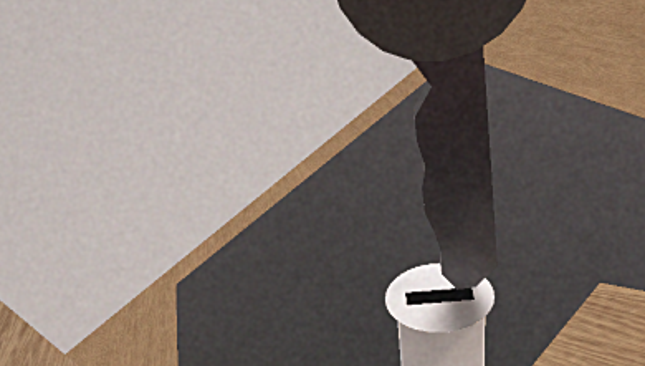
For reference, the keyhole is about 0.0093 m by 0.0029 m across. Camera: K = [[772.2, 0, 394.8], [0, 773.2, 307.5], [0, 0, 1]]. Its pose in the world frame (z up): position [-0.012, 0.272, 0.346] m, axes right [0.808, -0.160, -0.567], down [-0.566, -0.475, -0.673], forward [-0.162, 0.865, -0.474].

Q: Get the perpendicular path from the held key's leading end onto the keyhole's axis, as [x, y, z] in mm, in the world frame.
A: [-3.5, -1.1, 1.8]

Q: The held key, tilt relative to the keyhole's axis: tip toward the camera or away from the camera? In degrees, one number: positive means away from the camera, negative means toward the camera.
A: 0

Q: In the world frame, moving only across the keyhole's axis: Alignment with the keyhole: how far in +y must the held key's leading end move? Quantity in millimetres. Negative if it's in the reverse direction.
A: -1

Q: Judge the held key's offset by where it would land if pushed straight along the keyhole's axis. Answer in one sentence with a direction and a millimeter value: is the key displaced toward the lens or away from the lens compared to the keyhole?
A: It is displaced 2 mm away from the lens.

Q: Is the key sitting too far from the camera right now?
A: Yes

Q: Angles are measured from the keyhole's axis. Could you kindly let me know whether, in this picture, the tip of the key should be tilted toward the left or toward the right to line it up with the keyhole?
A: The tip should be tilted toward the left.

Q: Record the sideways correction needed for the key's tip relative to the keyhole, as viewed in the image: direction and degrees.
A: Left, 4°

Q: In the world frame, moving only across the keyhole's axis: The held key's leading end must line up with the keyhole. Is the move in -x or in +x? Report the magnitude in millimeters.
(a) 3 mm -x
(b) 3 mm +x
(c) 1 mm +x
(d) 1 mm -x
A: a

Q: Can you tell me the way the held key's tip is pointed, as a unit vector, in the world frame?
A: [-0.42, 0.17, -0.89]
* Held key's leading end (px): (465, 282)
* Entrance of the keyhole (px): (439, 296)
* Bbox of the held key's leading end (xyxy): [455, 276, 476, 289]
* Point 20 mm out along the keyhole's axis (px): (435, 167)
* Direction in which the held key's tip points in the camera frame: [0.14, 0.76, 0.64]

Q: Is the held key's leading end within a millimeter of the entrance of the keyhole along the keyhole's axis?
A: Yes
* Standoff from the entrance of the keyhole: 1 mm
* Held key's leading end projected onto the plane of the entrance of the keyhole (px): (465, 287)
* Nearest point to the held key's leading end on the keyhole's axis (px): (439, 291)
